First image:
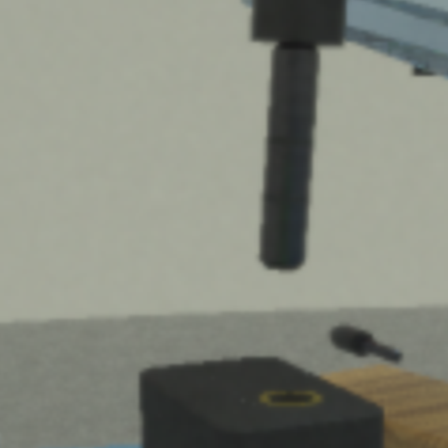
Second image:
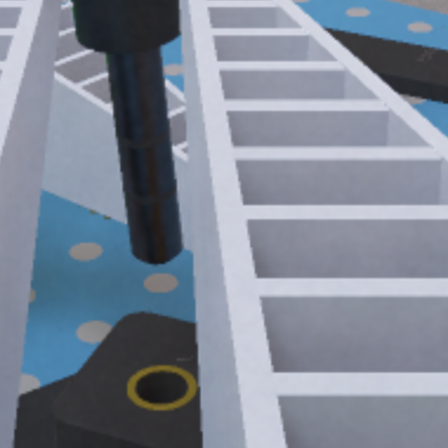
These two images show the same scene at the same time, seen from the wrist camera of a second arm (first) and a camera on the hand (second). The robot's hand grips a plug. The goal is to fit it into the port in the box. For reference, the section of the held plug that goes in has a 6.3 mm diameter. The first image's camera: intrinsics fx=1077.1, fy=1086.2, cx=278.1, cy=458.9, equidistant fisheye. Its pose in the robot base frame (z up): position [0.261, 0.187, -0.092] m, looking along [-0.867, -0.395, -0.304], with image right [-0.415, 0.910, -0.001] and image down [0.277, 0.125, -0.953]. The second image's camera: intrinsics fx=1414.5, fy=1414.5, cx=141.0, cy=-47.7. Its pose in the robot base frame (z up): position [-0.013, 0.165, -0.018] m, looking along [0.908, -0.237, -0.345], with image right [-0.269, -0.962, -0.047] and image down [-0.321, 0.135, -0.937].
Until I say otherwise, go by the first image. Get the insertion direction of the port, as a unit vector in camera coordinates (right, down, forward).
[0.00, 0.95, 0.30]
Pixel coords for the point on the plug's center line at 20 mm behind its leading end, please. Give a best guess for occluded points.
[291, 118]
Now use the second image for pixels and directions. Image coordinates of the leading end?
[158, 254]
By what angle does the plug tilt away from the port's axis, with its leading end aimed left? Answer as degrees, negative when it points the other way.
-4
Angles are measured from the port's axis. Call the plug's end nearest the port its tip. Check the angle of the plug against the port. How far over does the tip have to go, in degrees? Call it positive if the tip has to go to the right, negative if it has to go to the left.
-4°
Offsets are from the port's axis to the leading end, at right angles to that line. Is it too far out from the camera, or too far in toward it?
Too far out from the camera, 1.6 mm.
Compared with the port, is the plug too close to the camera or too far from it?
Too far
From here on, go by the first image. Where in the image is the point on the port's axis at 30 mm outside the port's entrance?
[291, 179]
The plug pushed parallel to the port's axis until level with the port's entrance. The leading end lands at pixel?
[281, 399]
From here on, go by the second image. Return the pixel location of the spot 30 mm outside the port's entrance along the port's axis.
[150, 173]
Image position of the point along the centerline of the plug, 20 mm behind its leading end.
[140, 107]
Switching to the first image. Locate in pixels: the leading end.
[281, 268]
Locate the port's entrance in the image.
[290, 398]
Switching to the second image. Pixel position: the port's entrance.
[161, 387]
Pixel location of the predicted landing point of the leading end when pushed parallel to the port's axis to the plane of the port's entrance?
[164, 379]
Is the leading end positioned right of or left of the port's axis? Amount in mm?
0.4 mm right
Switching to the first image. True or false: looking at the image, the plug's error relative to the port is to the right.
False
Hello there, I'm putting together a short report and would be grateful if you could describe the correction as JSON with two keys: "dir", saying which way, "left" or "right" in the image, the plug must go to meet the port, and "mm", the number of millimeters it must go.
{"dir": "right", "mm": 1.3}
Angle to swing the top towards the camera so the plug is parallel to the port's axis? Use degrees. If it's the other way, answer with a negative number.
-1
